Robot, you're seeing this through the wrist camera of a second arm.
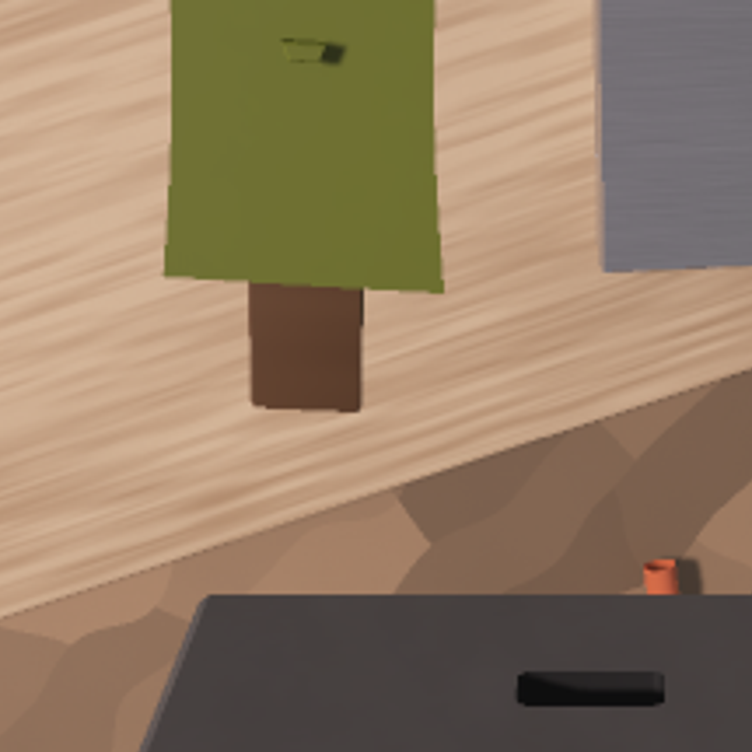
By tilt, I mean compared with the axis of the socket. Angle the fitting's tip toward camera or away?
away
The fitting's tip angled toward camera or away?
toward
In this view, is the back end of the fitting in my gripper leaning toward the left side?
No
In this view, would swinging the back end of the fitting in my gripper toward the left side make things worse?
No
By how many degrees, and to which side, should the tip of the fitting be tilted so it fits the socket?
6° to the right
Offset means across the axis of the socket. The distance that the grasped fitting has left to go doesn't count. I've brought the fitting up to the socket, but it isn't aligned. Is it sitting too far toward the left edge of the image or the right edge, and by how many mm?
The left edge, 11 mm
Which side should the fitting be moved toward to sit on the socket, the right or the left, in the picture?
right
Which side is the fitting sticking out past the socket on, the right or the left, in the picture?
left
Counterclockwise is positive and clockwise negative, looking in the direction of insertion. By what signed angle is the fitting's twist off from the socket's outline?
+8°
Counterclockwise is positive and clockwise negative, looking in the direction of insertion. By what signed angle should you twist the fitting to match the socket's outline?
-8°
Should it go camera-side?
Yes.
